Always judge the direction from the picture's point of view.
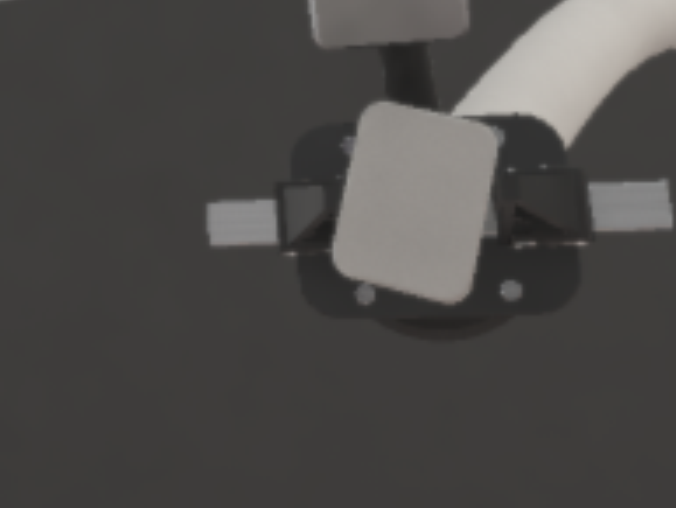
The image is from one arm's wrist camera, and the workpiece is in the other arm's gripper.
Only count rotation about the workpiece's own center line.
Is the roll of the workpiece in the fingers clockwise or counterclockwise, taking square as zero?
clockwise
